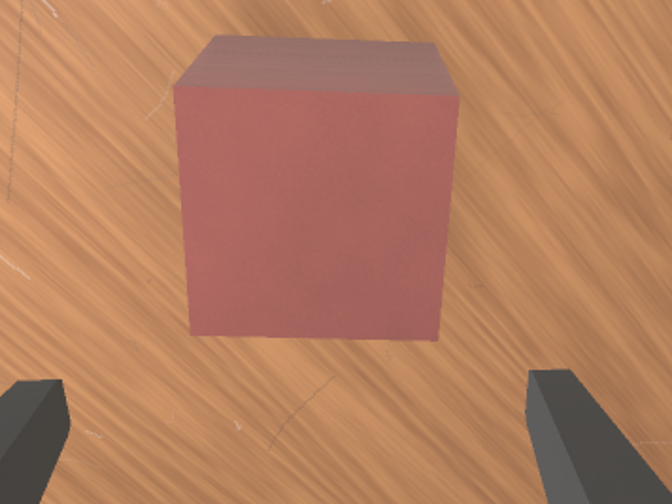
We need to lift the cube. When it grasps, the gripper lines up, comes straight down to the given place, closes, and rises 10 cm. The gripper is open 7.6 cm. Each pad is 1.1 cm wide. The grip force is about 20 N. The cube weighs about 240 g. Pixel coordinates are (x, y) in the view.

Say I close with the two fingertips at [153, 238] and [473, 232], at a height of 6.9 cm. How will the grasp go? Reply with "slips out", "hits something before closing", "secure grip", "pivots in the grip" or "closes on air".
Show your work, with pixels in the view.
Way in: clear.
Between the pads: nothing. They close 0.5 cm short of it.
Answer: closes on air
